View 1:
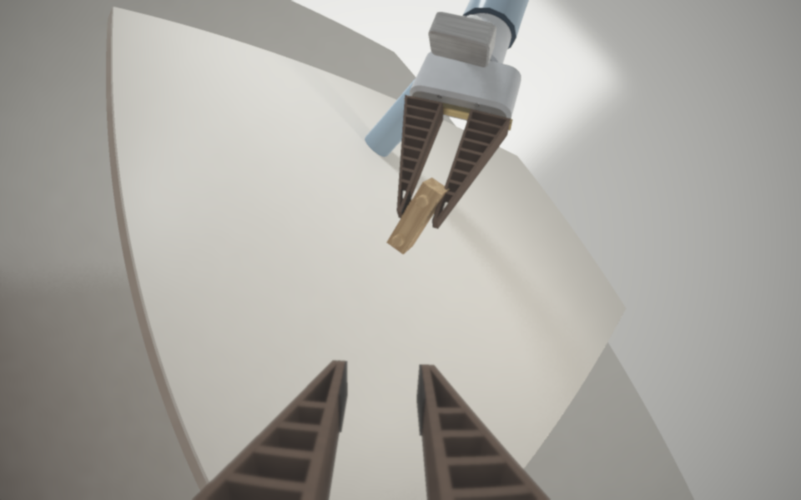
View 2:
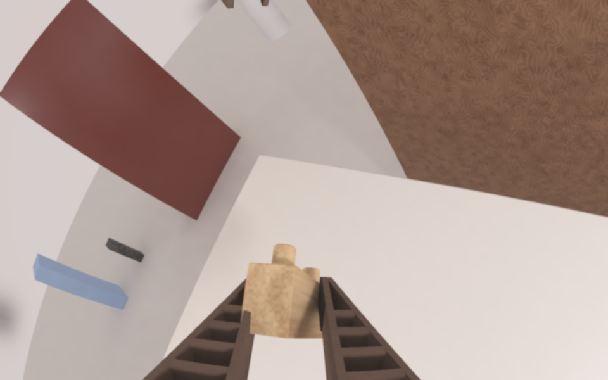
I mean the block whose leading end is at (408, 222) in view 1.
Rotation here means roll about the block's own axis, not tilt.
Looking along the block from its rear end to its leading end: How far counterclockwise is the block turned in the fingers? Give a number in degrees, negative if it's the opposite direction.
19.1
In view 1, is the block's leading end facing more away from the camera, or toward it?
Toward
